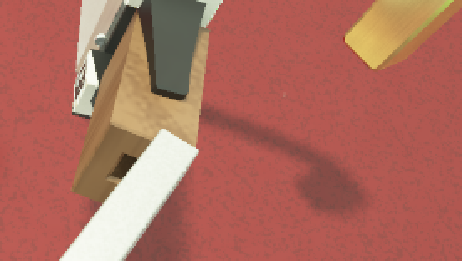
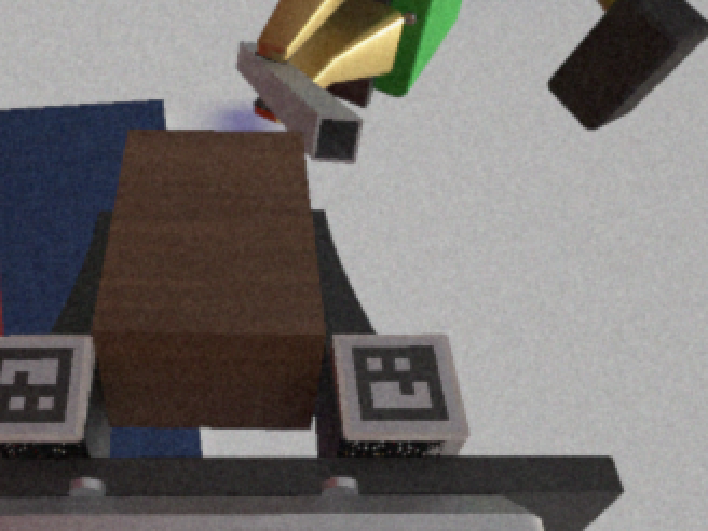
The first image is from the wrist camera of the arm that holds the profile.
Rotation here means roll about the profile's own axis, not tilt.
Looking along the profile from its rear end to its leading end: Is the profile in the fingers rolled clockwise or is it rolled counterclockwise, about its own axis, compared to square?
Counterclockwise
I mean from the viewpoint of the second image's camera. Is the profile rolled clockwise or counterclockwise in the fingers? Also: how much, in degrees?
Clockwise, 11°
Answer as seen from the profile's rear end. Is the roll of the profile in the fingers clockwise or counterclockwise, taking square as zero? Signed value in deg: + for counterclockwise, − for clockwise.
11
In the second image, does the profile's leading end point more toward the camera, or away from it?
Toward
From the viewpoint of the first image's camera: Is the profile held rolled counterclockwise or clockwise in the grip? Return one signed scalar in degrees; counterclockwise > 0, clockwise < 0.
11
